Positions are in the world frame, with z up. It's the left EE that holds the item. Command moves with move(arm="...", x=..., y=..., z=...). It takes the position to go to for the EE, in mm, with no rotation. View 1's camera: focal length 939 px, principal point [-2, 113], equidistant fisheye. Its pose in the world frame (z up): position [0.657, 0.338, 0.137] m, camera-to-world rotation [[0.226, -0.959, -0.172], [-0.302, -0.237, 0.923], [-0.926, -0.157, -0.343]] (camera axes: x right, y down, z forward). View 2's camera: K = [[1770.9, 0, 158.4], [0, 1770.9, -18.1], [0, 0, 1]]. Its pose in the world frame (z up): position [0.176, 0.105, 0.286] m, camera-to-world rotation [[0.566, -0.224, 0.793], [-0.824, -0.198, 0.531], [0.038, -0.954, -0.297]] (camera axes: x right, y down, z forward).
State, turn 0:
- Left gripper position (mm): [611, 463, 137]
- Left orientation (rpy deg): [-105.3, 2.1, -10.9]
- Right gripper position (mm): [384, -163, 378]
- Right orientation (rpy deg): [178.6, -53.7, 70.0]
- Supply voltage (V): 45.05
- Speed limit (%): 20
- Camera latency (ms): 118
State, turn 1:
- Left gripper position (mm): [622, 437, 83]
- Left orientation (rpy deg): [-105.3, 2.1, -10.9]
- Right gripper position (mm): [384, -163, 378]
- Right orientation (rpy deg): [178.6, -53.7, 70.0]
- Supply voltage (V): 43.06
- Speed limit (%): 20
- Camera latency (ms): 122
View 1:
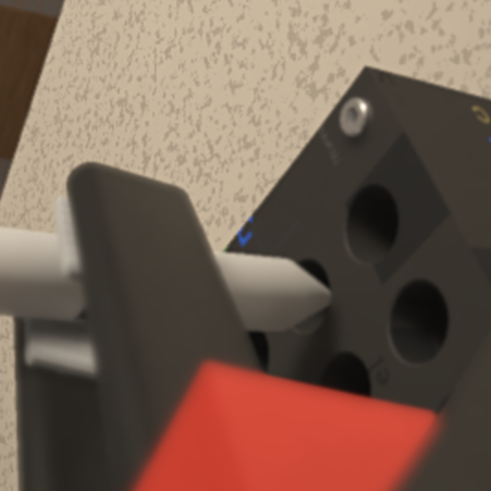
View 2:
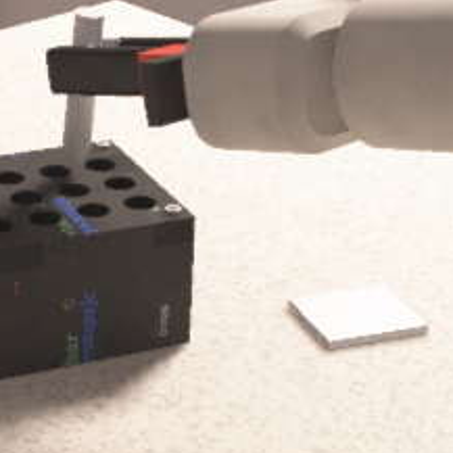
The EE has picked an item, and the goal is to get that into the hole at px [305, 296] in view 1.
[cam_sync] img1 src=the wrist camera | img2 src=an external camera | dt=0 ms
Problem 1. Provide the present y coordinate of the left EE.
437
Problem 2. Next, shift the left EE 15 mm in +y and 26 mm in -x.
move(arm="left", x=596, y=452, z=83)
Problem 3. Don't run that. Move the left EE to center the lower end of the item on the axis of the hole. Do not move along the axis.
move(arm="left", x=620, y=443, z=83)
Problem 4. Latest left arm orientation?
[-105.3, 2.1, -10.9]
